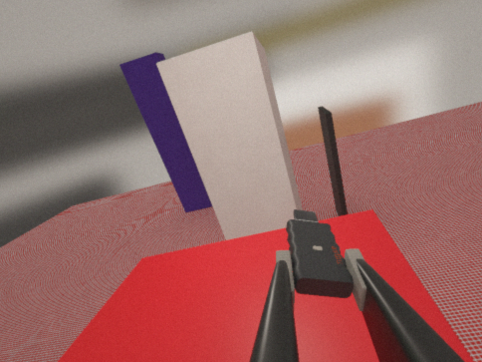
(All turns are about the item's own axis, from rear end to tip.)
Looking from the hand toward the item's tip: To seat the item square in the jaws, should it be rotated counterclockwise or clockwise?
counterclockwise

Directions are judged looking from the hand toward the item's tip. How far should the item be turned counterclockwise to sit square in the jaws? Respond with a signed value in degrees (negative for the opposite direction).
9

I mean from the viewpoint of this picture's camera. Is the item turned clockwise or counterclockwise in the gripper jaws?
clockwise

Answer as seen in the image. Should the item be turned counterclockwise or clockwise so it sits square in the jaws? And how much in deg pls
counterclockwise, 9°

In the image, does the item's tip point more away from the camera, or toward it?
away
